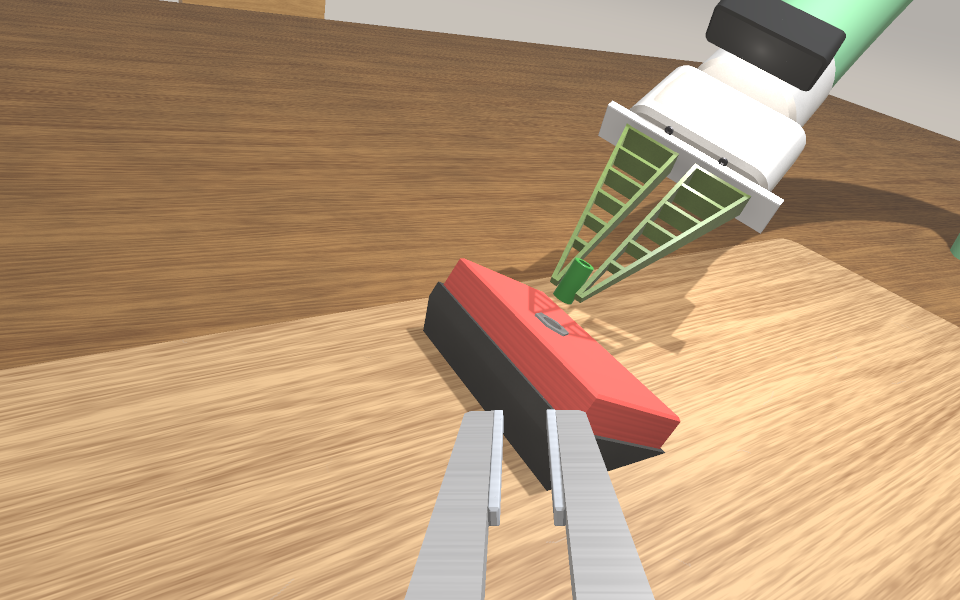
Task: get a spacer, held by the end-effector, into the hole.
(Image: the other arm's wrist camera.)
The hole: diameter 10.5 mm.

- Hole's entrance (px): (552, 323)
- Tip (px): (562, 298)
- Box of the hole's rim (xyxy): [543, 316, 561, 329]
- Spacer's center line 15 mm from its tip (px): (578, 272)
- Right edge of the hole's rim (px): (561, 329)
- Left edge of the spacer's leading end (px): (553, 292)
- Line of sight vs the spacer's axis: 74.7°
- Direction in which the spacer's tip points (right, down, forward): [-0.48, 0.82, 0.32]
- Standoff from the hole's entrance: 1.26 cm
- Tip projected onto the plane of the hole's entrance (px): (547, 319)
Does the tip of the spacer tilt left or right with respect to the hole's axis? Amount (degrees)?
1.9° right
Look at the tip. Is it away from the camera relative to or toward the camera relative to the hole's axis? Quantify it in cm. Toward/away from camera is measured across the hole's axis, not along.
Can't tell exactly from this view: somewhere between 0.80 cm toward and 0.30 cm away. I'd look again from closer, or from another side.
